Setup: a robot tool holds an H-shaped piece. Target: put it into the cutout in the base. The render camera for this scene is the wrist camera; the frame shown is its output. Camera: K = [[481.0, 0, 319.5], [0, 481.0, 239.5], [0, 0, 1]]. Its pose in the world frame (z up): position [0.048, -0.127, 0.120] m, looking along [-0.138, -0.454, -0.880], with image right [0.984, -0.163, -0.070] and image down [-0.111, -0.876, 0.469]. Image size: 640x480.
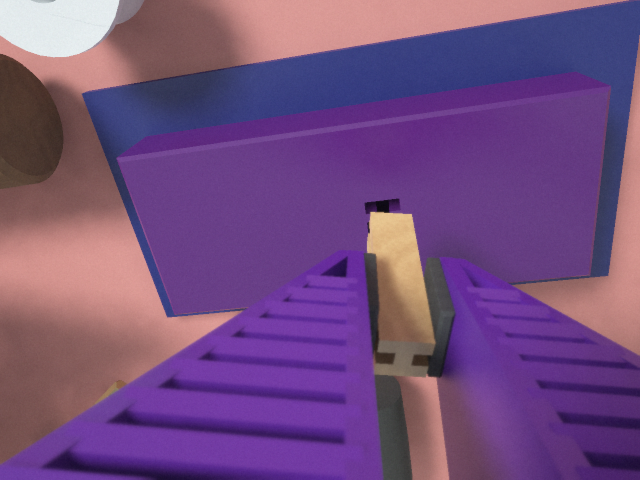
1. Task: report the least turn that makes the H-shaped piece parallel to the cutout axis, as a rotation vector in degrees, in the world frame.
[-10, 0, 0]
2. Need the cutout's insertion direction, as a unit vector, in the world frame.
[0.00, 0.00, -1.00]
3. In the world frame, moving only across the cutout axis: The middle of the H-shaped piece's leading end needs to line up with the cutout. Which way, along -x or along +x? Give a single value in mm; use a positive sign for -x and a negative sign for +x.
0.7
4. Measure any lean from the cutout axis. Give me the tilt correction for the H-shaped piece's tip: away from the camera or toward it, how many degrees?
Away from the camera, 10°
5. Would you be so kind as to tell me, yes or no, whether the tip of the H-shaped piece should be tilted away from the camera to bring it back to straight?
Yes
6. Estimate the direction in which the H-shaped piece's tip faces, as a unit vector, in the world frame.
[0.00, 0.18, -0.98]
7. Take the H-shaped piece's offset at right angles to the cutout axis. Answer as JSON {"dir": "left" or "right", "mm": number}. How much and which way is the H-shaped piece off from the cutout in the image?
{"dir": "right", "mm": 0.7}
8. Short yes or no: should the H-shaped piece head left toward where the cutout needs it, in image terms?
Yes
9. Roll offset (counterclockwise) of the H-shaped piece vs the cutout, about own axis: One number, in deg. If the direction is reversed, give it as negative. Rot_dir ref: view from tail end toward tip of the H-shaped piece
-12
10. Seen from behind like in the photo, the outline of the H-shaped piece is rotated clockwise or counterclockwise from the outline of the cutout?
clockwise
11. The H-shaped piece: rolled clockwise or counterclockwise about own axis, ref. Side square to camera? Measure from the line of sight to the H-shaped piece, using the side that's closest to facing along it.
Clockwise
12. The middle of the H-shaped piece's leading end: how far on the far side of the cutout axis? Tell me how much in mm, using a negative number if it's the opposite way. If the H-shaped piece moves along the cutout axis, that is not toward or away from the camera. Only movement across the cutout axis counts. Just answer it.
-6.0
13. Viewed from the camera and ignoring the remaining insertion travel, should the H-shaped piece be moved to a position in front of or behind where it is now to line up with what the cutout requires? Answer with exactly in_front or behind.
behind
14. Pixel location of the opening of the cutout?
(383, 216)
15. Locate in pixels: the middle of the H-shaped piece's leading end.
(388, 229)
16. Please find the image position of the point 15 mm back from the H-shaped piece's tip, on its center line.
(395, 285)
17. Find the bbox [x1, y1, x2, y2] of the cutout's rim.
[364, 198, 402, 233]
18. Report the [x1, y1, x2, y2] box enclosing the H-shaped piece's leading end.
[367, 212, 411, 246]
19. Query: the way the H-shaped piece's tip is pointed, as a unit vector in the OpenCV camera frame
[0.04, -0.62, 0.79]
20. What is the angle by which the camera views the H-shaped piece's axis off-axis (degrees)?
37 deg
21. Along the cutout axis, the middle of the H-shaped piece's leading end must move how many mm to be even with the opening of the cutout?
18.4 mm
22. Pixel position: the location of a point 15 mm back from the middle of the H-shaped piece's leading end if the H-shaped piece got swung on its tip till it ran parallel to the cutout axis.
(394, 272)
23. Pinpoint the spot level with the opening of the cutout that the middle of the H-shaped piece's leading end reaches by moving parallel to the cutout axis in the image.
(384, 191)
